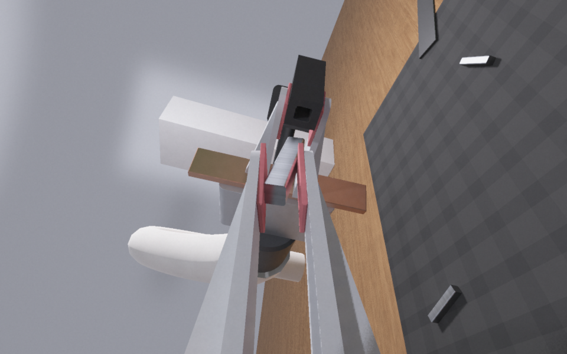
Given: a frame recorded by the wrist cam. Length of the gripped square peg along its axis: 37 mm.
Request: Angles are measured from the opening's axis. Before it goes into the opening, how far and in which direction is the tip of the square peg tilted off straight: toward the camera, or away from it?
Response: 16.8° away from the camera

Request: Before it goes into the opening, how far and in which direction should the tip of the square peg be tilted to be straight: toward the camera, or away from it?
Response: 16.8° toward the camera

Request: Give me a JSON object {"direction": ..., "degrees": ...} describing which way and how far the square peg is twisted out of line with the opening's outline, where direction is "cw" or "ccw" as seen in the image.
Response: {"direction": "ccw", "degrees": 11.9}

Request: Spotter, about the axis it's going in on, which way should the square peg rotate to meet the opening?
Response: Clockwise

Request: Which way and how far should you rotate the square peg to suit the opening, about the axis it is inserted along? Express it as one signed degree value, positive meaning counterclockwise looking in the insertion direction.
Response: -11.9°

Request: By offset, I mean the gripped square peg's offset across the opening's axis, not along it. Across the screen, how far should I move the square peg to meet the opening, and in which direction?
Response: 1.2 mm to the right

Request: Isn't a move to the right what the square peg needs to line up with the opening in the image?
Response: Yes

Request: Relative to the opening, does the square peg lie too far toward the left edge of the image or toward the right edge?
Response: It lies too far toward the left edge.

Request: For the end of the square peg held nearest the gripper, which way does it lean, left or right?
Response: left

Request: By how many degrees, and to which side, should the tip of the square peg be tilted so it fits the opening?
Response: 6.4° to the left

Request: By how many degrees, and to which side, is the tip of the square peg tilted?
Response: 6.4° to the right
